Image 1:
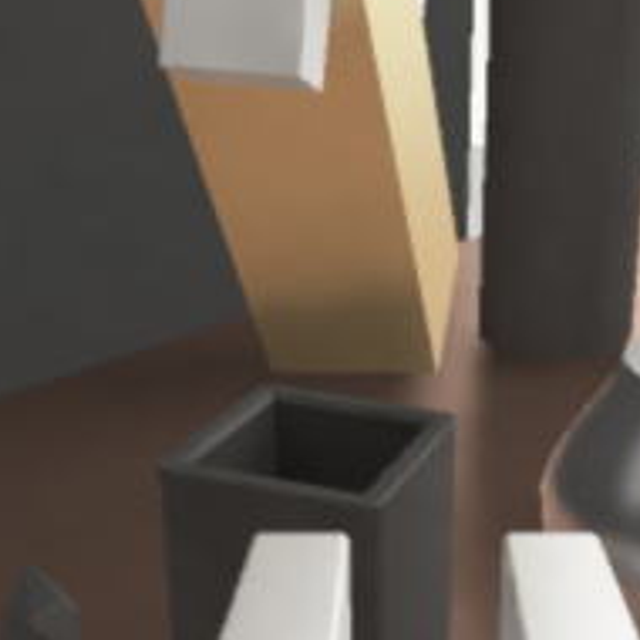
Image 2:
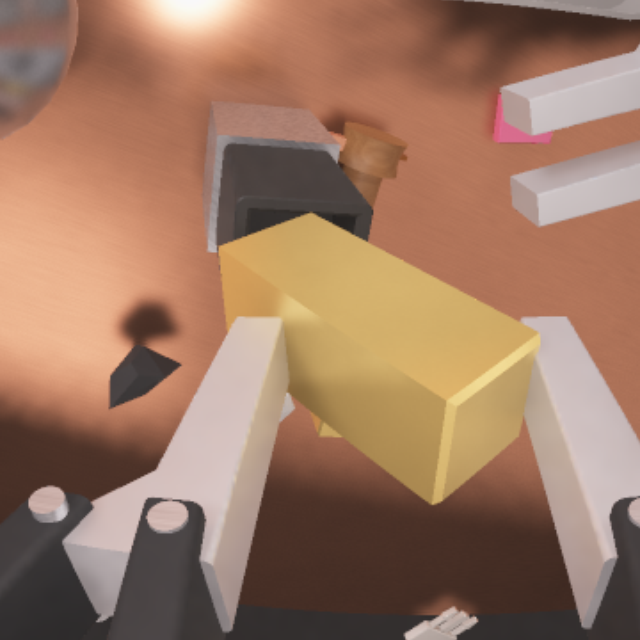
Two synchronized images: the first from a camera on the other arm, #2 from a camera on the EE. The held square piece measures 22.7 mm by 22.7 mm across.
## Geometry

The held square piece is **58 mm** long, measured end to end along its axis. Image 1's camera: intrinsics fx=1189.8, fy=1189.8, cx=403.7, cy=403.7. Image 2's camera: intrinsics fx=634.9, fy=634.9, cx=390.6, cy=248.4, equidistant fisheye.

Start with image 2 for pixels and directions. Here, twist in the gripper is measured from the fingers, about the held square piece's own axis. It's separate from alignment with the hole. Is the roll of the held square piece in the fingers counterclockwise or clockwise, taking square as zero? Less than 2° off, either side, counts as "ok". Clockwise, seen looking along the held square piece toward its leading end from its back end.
Clockwise

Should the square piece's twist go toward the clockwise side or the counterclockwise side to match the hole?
clockwise

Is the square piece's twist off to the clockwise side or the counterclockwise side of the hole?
counterclockwise

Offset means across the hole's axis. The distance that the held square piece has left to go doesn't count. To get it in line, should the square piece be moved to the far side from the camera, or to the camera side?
To the far side from the camera, 8.0 mm.

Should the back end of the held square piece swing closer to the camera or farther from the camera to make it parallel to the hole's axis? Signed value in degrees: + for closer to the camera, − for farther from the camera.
11.4

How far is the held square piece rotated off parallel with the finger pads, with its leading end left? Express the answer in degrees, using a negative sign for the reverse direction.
45.3

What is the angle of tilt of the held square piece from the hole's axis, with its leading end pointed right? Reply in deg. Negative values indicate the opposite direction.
-25.9

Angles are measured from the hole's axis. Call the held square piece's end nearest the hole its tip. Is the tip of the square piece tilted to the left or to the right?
The tip is tilted to the left.
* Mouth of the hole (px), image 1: (313,438)
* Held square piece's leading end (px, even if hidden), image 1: (369,316)
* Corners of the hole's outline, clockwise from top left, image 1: (188,459), (273,394), (428,418), (361,490)
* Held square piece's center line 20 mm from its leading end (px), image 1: (342,206)
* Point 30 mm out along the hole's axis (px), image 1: (308,225)
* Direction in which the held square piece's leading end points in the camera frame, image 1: [0.15, 0.64, 0.75]
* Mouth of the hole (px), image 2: (298,264)
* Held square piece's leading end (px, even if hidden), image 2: (266,275)
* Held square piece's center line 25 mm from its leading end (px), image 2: (346,329)
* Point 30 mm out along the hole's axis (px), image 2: (326,330)
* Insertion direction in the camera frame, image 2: [-0.30, -0.41, 0.86]
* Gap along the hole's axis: 15.1 mm
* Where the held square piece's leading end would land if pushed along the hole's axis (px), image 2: (257,246)
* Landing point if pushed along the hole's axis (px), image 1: (369,415)
